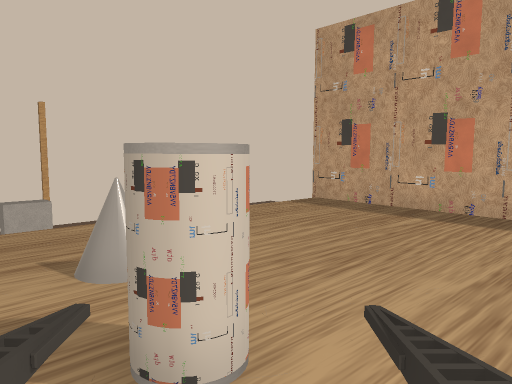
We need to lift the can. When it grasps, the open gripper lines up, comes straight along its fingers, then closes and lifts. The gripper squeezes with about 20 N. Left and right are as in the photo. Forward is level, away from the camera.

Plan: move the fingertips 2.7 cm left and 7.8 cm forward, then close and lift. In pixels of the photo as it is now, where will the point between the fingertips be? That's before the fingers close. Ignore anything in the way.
(189, 253)

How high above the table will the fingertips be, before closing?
6.1 cm

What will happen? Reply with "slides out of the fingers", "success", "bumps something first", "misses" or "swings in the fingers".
success

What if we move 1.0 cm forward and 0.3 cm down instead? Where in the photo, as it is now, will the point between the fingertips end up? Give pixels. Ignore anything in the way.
(229, 308)

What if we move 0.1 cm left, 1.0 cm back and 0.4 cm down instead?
(222, 333)
